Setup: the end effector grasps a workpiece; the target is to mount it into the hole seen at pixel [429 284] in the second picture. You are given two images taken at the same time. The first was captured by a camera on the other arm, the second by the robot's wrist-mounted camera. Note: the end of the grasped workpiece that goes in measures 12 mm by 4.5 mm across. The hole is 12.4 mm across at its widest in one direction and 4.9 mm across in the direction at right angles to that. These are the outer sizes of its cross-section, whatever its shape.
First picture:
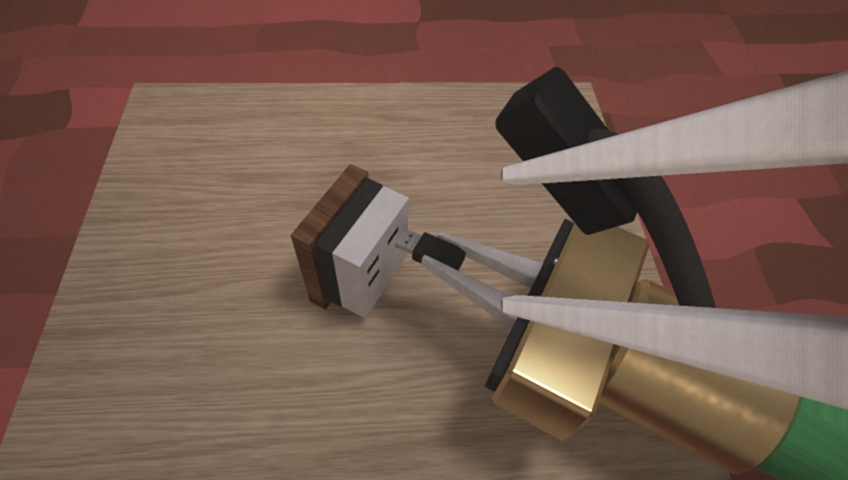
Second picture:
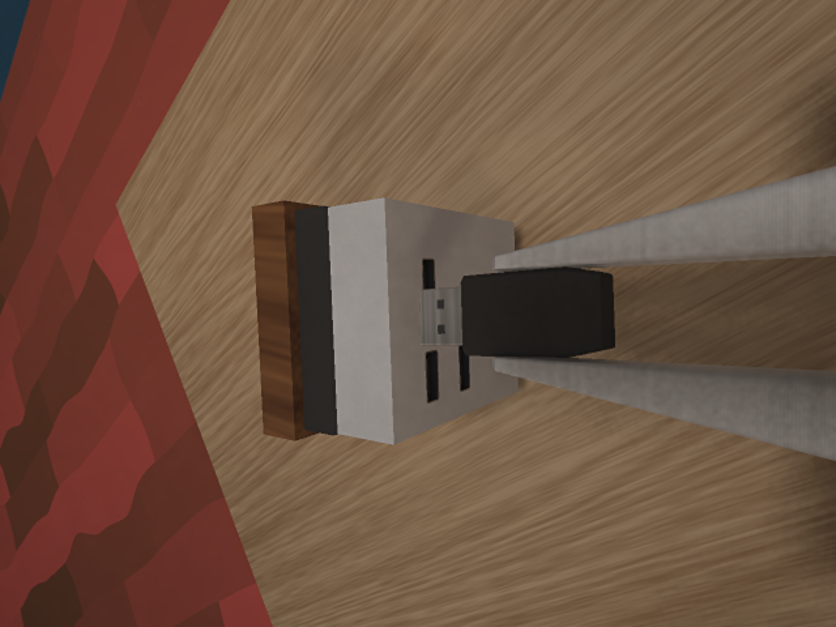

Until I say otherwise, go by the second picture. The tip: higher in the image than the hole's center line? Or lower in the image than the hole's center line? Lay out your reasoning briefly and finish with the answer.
Tip at [425, 317], hole at [429, 284]
Gap along the axis ≈ 8.6 mm
Pushed straight in, it lands at [394, 317]
Its miss has a component of 32.3 px toward the bottom of the picture
Scale that way ≈ 4.17 px/mm
Offset = 32.3 / 4.17 = 7.7 mm
So: Lower

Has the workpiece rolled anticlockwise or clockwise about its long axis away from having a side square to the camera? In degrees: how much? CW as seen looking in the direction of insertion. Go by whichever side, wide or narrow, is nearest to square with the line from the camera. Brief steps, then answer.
Across its tip, its midline runs from [424, 290] to [425, 344]
Square to the camera, that would run from [424, 290] to [426, 344]
So it's rolled about 1° clockwise
So: 1° clockwise

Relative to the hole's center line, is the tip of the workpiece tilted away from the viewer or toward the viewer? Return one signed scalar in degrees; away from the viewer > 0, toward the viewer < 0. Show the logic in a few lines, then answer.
Tip at [425, 317]
30 mm back along its center line: [557, 312]
If it were straight, that would be at [558, 318]
The difference has a component of 0.3 px toward the viewer
At about 2.0 px/mm, that's 0.3 / 2.0 = 0.2 mm
Its tail end leans asin(0.2 / 30) = 0° that way
So: 0

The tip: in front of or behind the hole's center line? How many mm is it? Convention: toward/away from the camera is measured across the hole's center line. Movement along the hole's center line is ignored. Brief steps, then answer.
The second picture: tip at [425, 317], hole at [429, 284]
The first picture: tip at [399, 237], hole at [392, 236]
Let g be the gap along the axis, d the offset away from the second picture's camera, and s the offset downward in the second picture
s ≈ 7.8 mm
In the second picture it looks -1.1 mm out along the axis: 0.82 g + 0.57 d - 0.02 s = -1.1
In the first picture it looks -0.9 mm across the axis (down is positive): 0.53 d + 0.85 s = -0.9
Solving: g = 8.7 mm, d = -14.2 mm
So: 14.2 mm in front

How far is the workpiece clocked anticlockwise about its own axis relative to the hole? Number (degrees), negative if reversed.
-4
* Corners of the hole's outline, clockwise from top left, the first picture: [397, 226], [397, 231], [387, 245], [387, 241]
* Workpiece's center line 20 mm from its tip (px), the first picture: [430, 250]
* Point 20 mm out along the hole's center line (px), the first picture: [421, 249]
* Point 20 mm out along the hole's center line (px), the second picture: [501, 281]
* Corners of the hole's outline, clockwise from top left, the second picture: [422, 259], [433, 259], [435, 308], [424, 309]
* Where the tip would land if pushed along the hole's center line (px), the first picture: [386, 231]
